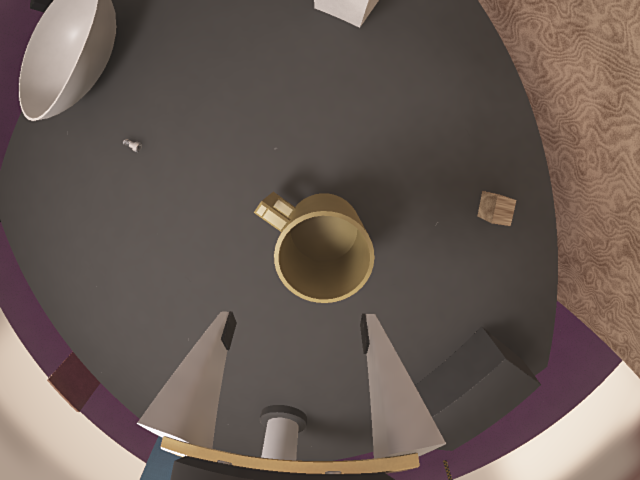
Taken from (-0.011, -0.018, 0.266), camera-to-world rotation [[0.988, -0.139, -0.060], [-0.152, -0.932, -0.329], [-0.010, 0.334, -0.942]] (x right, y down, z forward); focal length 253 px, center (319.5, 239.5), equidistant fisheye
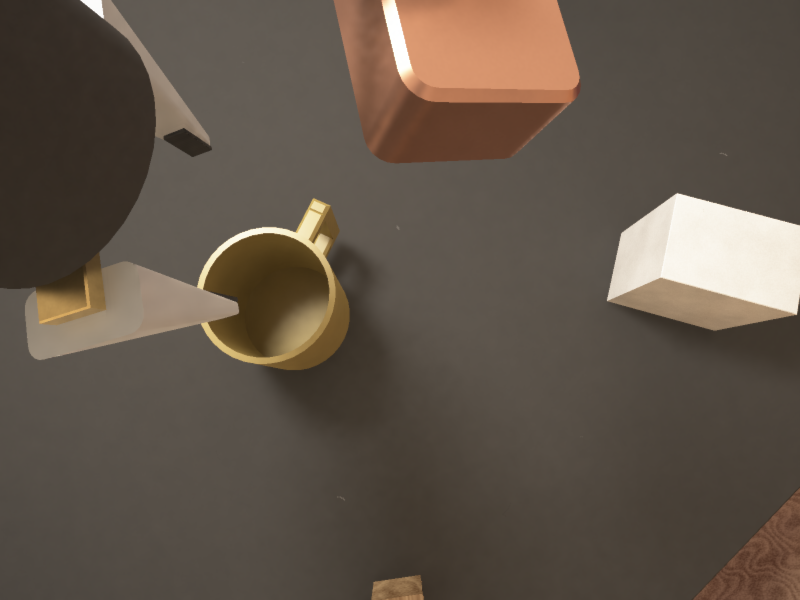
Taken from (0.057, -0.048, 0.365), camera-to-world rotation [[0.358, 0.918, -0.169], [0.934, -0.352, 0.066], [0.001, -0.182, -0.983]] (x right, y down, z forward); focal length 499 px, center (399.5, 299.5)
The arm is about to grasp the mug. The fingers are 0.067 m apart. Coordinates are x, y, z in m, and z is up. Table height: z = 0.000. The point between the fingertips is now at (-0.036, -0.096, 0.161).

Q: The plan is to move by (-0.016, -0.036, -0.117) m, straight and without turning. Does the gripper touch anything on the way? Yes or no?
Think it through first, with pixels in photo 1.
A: Path of the gripper's tip: (296, 319) to (298, 278)
Height above the table: 0.161 m to 0.043 m
After 0.085 m, a finger hits the mug at (346, 294).
Answer: Yes

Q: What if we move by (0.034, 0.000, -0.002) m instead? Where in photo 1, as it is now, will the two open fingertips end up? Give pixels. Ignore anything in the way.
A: (296, 309) and (421, 306)

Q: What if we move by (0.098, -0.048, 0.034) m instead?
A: (430, 400) and (523, 375)
